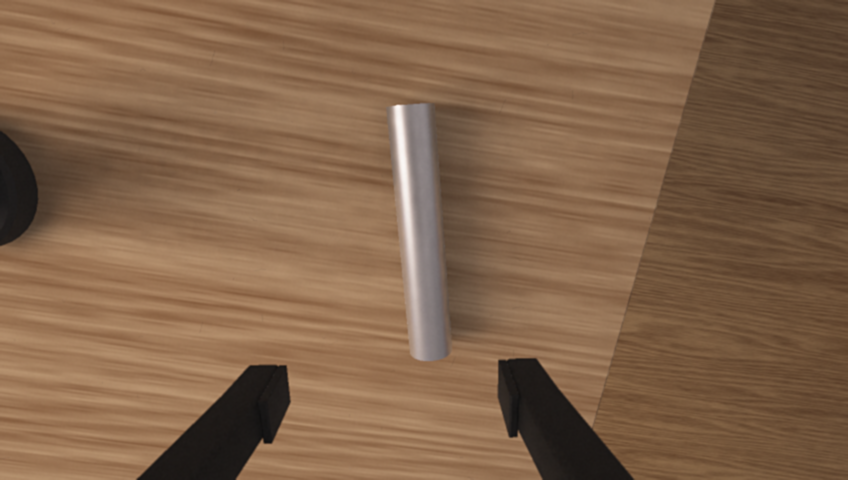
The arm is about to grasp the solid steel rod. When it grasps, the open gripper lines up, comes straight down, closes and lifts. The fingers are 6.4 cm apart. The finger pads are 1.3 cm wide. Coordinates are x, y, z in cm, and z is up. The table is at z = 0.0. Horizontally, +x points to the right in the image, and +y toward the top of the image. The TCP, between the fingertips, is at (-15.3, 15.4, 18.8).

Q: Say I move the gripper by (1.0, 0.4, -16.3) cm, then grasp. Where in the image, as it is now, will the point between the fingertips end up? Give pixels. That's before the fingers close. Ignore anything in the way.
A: (422, 237)

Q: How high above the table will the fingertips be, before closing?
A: 2.5 cm

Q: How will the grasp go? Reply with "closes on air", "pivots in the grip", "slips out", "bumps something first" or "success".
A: slips out

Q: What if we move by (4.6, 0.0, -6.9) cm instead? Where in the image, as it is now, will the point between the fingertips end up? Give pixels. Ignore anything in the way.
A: (504, 297)

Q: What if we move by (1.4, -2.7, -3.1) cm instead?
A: (435, 398)
